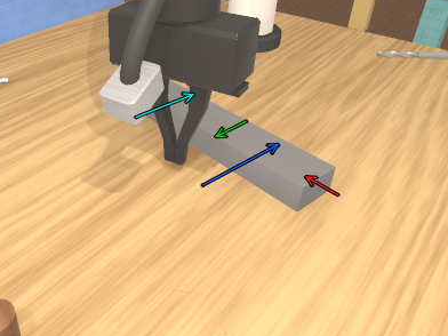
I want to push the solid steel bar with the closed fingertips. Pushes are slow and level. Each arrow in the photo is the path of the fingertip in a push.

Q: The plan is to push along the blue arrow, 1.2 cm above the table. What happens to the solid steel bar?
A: It slides, and turns counterclockwise by about 25° (seen from above).
